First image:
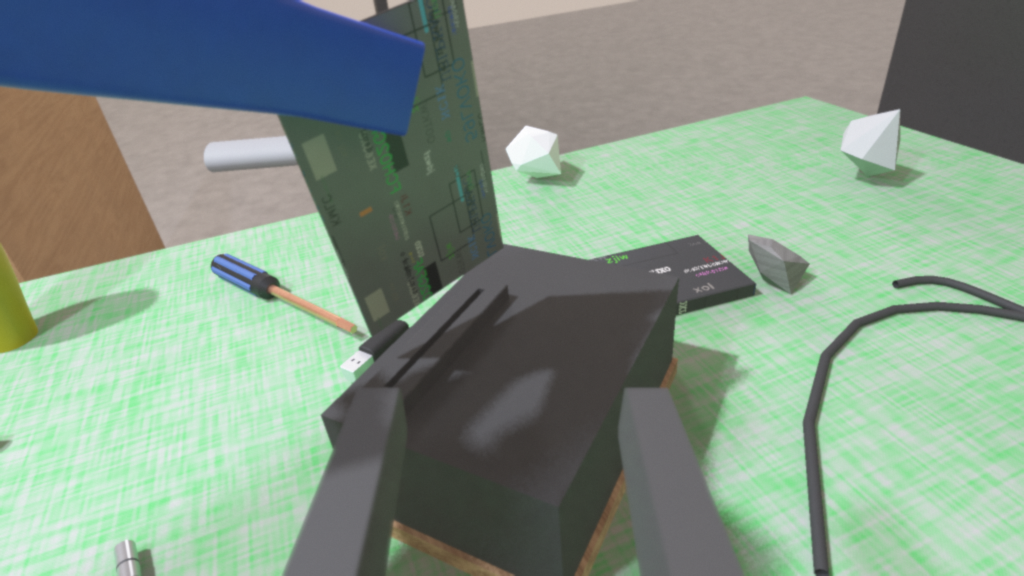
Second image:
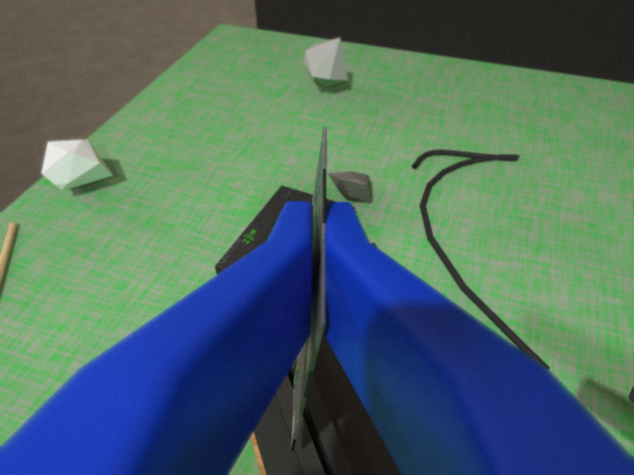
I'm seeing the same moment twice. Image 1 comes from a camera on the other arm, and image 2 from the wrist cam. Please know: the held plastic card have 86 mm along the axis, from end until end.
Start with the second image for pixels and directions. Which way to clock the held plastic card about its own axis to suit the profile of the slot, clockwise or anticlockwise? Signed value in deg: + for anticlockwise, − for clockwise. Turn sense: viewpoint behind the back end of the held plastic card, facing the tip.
21
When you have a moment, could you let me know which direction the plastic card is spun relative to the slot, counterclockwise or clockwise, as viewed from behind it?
Clockwise
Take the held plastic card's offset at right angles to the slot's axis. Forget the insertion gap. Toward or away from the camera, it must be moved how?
Toward the camera
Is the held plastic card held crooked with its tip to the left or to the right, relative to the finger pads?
left
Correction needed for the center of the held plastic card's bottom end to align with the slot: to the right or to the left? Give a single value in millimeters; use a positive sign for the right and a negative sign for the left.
1.5
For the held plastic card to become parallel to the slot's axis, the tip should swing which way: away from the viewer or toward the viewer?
toward
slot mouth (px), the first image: x=439, y=333
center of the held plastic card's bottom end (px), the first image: x=441, y=289
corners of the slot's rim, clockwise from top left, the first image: x=478, y=288, x=484, y=289, x=391, y=388, x=383, y=386
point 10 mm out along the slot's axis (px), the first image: x=434, y=308
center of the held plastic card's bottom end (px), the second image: x=295, y=369
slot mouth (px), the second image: x=302, y=402
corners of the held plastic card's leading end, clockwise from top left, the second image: x=297, y=304, x=299, y=304, x=293, y=446, x=290, y=446
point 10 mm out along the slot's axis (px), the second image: x=301, y=388
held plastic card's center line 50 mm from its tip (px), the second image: x=308, y=295
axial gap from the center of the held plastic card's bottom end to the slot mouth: 14.2 mm
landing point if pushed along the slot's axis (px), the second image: x=297, y=390
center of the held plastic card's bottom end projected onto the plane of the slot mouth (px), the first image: x=447, y=324
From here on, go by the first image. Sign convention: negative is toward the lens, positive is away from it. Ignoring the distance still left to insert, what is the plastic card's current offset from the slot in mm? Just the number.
4.0
